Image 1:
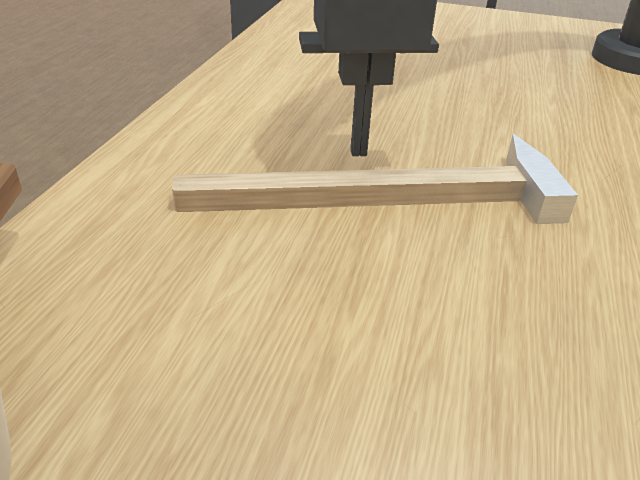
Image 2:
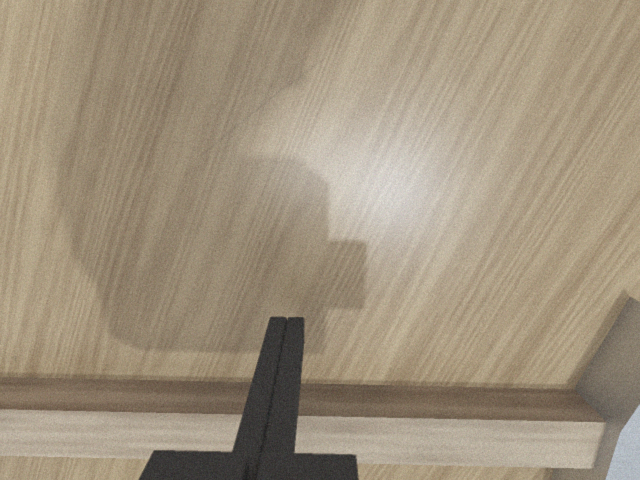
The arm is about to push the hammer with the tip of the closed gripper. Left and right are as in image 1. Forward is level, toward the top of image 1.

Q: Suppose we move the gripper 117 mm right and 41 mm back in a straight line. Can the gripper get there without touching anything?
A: No.
